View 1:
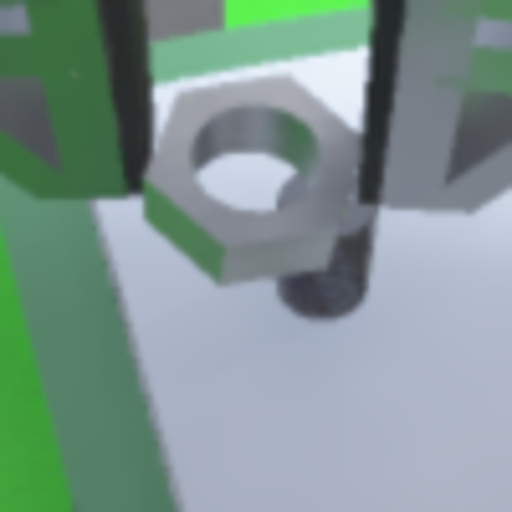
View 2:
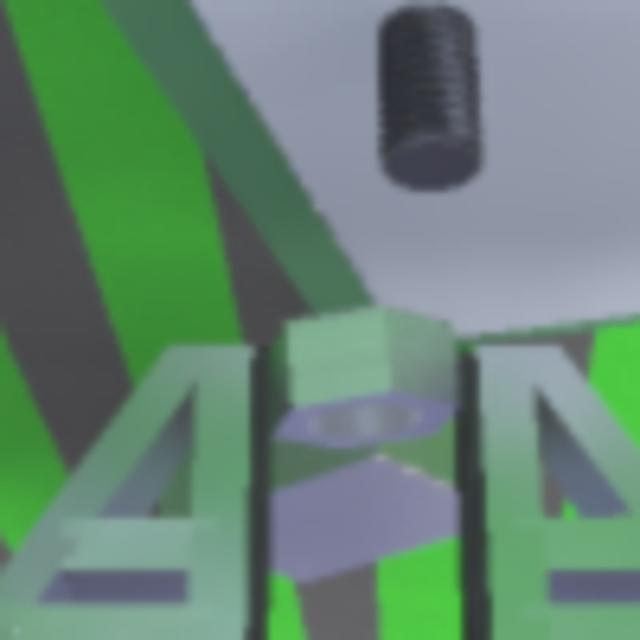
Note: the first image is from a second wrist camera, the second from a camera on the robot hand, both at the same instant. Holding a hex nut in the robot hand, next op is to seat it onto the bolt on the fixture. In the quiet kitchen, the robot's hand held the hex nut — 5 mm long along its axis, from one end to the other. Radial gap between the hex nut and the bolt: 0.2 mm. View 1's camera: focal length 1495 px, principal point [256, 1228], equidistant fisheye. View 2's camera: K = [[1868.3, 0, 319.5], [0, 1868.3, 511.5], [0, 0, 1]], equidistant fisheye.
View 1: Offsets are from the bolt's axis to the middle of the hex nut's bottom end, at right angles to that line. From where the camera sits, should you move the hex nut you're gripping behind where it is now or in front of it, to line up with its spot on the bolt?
Behind
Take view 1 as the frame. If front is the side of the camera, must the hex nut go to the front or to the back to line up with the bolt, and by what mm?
To the back, 6 mm.
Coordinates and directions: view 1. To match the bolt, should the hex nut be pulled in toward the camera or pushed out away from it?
Pushed out
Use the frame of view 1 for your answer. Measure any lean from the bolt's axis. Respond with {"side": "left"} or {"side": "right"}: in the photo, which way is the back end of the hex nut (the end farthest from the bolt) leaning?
{"side": "right"}
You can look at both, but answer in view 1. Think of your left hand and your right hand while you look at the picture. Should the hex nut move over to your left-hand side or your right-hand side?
It should move over to the right-hand side.
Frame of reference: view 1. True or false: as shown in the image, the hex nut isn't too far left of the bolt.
False
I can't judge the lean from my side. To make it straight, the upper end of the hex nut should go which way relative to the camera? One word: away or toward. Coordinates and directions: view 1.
away
